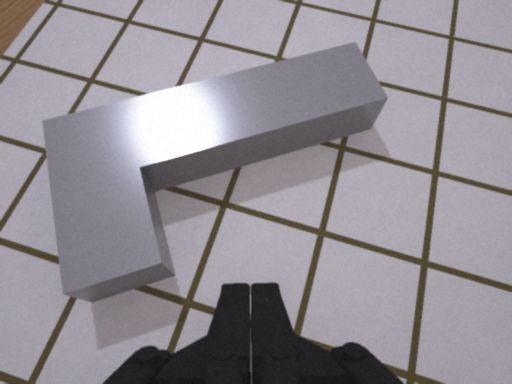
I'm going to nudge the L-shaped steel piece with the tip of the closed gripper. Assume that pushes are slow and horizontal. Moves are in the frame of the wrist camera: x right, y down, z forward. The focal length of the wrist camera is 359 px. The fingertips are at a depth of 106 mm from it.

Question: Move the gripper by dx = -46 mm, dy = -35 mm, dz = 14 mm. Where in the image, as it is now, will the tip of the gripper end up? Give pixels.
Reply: [115, 185]

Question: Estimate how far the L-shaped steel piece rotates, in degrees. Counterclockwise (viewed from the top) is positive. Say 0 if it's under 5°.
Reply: -34

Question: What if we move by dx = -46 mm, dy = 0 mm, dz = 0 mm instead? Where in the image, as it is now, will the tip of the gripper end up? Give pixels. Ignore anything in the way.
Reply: [95, 302]
